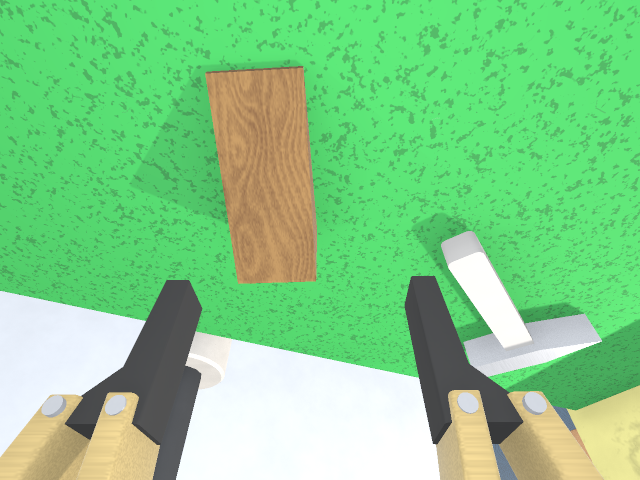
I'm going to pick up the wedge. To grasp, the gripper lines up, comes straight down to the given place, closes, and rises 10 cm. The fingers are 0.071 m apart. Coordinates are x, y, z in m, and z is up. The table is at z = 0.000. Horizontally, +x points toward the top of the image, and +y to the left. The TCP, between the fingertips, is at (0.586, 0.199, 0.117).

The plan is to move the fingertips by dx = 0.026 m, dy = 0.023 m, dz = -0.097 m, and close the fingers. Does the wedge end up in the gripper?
No.
